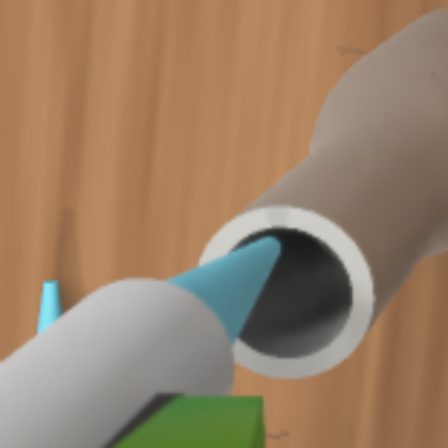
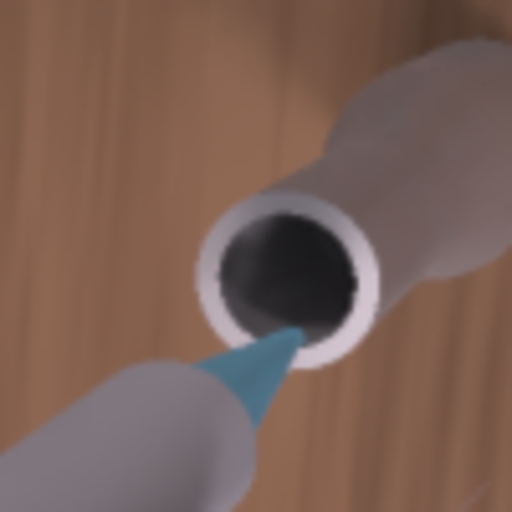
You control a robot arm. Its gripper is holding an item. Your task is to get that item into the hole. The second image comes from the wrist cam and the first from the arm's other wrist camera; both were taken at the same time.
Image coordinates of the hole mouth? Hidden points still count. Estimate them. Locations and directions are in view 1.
(284, 293)
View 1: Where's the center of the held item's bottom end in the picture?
(269, 247)
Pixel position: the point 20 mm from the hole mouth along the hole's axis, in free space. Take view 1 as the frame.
(224, 356)
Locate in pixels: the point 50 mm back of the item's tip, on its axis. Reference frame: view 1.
(79, 427)
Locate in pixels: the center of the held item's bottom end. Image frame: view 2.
(293, 337)
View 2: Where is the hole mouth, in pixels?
(288, 281)
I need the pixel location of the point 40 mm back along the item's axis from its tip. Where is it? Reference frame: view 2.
(148, 463)
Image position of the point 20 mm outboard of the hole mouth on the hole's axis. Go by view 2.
(224, 330)
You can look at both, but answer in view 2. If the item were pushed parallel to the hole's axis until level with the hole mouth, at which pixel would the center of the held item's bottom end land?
(297, 333)
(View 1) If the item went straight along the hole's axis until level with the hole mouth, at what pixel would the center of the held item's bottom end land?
(274, 242)
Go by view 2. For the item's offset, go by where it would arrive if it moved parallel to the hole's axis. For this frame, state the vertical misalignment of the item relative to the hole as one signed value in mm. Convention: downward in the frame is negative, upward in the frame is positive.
-4.9 mm
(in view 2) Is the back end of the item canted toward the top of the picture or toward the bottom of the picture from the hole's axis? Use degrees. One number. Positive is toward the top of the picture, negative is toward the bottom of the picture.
0.0
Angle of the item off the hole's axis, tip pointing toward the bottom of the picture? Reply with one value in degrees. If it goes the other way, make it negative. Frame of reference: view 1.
0.0
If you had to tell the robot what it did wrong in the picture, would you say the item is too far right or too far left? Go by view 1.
I'd say it's too far left.
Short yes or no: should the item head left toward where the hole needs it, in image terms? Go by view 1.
No
